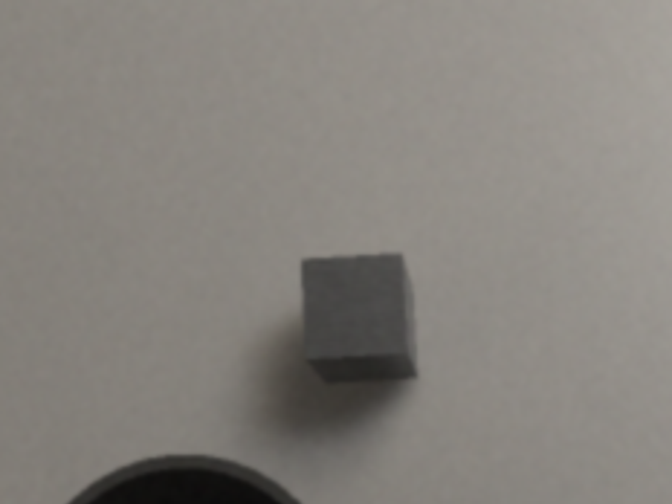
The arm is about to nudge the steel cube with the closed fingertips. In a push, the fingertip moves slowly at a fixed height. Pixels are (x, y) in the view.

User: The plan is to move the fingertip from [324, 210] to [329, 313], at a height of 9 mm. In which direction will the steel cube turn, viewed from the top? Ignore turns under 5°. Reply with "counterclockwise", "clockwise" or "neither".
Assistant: counterclockwise
